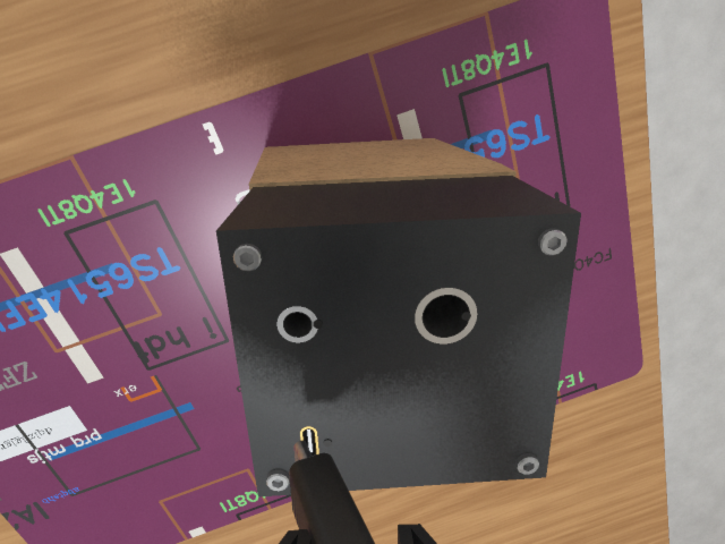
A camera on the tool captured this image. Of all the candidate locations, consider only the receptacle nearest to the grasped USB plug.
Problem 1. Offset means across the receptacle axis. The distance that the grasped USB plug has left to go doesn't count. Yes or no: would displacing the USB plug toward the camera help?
No

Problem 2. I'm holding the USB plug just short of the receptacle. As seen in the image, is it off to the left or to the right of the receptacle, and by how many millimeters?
To the left, 1.6 mm

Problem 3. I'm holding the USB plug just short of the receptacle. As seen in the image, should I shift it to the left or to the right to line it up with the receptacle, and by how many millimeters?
To the right, 1.6 mm

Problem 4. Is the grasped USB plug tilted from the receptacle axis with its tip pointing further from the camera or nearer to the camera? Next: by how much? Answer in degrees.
further, 4°

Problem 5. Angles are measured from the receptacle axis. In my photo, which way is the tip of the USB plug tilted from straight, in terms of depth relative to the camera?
Away from the camera

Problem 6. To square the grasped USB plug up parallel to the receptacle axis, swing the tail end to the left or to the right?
left
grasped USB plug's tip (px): (300, 456)
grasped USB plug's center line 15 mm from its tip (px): (325, 515)
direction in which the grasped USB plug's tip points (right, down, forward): [-0.40, -0.32, 0.86]

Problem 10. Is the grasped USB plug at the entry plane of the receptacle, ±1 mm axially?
no
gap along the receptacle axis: 14.9 mm
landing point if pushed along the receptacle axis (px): (306, 408)
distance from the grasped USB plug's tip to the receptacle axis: 10.1 mm
